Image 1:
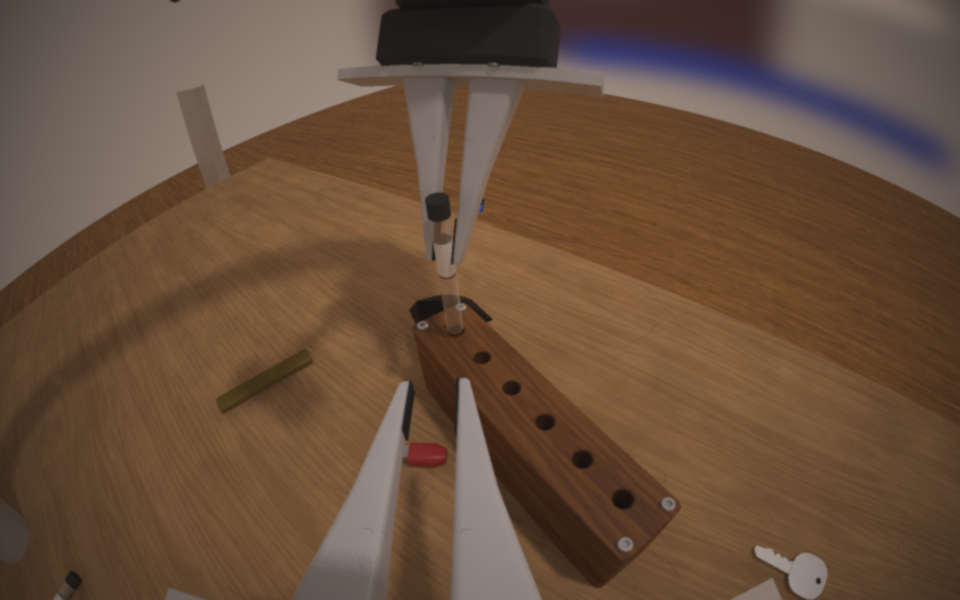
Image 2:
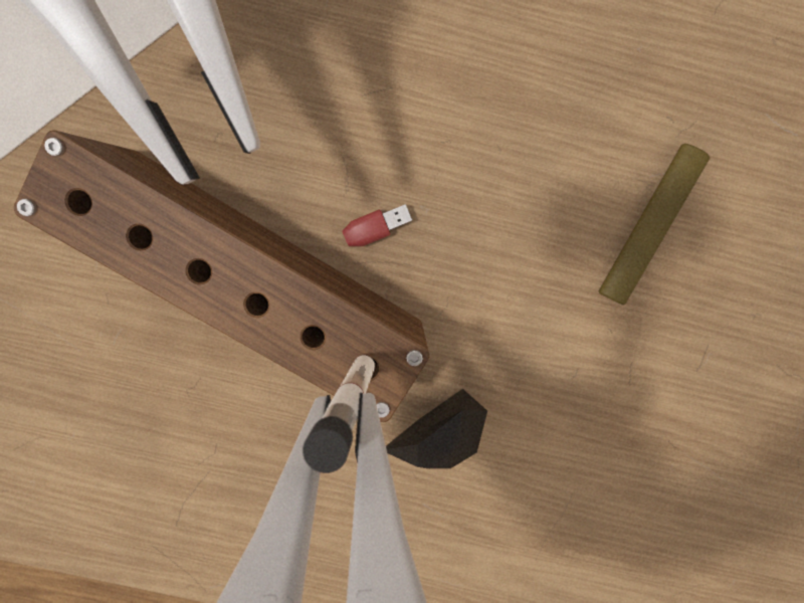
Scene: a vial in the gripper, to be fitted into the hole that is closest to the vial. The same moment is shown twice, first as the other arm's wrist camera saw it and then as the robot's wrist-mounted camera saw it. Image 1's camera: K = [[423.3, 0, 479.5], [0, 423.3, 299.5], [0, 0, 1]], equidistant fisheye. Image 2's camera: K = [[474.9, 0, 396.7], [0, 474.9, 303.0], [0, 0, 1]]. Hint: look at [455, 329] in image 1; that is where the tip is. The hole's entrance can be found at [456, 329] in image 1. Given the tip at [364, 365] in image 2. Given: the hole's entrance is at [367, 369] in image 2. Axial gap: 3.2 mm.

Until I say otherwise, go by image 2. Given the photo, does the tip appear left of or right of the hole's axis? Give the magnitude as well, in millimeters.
1.7 mm left
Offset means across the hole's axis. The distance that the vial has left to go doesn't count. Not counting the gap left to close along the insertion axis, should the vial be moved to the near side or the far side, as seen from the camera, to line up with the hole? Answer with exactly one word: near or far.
far
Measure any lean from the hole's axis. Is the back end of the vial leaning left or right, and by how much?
Left, 3°
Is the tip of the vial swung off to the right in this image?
Yes.
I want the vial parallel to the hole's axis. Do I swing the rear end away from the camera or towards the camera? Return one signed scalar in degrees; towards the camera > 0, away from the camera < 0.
-4
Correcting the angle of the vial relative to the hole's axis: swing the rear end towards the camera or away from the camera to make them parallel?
away
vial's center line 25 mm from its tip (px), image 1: [450, 296]
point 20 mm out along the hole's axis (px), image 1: [452, 302]
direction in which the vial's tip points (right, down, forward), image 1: [0.05, 0.71, 0.70]
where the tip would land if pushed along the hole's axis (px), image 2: [364, 362]
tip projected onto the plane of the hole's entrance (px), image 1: [455, 333]
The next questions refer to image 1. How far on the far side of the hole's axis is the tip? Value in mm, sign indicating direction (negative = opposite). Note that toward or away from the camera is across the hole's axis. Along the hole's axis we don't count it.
-2.9
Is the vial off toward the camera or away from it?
toward
